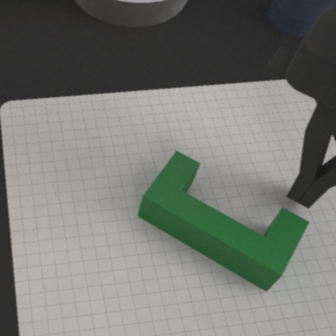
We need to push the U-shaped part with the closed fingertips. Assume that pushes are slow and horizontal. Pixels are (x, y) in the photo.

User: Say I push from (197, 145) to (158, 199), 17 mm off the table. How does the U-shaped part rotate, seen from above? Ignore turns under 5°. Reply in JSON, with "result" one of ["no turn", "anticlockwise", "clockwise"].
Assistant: {"result": "anticlockwise"}
